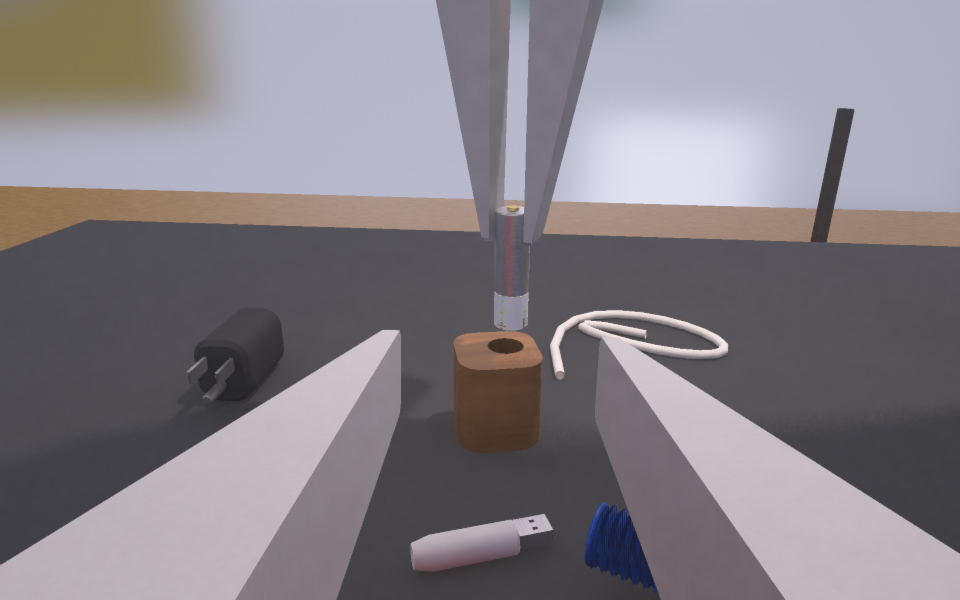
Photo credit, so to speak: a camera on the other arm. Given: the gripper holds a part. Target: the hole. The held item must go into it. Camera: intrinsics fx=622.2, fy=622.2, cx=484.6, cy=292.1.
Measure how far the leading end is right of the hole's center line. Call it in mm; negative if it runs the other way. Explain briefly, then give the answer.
Leading end at (510, 324), hole at (505, 345)
Gap along the axis ≈ 9.9 mm
Pushed straight in, it lands at (510, 345)
Its miss has a component of 4.4 px right
Scale that way ≈ 2.32 px/mm
Offset = 4.4 / 2.32 = 1.9 mm
Final answer: 1.9

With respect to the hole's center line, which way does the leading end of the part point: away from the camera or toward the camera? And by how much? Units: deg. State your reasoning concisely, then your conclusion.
If it were straight, the part would be seen about 67° from end-on
It's seen about 64° from end-on
Its rear end leans 67 - 64 = 3° toward the camera, so its leading end points away from the camera
Final answer: away, 3 deg

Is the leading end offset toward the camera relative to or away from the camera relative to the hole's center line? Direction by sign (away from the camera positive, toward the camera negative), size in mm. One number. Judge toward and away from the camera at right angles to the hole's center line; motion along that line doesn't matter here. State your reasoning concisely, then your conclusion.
Leading end at (510, 324), hole at (505, 345)
Gap along the axis ≈ 9.9 mm
Pushed straight in, it lands at (510, 345)
Its miss has a component of 0.8 px away from the camera
Scale that way ≈ 0.99 px/mm
Offset = 0.8 / 0.99 = 0.8 mm
Final answer: 0.8

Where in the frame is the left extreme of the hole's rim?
(487, 345)

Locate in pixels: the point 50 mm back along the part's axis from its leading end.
(513, 210)

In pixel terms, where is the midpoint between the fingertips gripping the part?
(512, 239)

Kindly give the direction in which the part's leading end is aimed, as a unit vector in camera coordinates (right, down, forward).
[0.00, 0.92, 0.39]

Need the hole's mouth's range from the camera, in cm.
27.0 cm

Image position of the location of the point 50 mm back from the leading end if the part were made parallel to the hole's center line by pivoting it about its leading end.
(514, 208)

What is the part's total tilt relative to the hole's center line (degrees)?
2 deg
